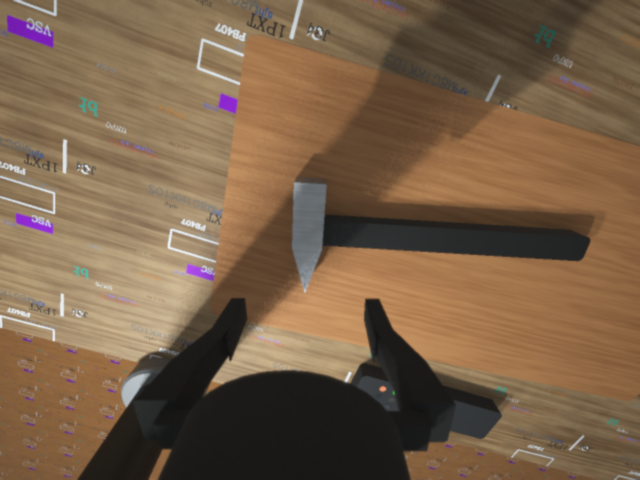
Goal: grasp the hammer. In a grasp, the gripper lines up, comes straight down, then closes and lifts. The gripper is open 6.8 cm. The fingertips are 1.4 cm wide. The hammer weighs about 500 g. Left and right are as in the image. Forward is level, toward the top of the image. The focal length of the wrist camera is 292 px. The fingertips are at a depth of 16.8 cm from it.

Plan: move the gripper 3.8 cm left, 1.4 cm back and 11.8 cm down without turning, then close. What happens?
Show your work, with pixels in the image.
Open fingertips: (238, 248) and (308, 249)
Their height above the table: 0.2 cm
Way in: a finger hits the hammer at (306, 252).
Answer: A finger hits the hammer on the way in.

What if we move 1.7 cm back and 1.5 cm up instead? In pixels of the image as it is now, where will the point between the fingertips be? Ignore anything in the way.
(304, 350)

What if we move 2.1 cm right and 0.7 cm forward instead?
(342, 298)

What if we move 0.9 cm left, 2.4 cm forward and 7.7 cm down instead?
(298, 226)

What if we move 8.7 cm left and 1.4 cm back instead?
(159, 327)

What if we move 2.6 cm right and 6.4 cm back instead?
(346, 391)

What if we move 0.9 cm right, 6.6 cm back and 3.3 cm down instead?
(321, 356)

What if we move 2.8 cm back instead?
(306, 346)

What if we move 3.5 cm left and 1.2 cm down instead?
(250, 296)
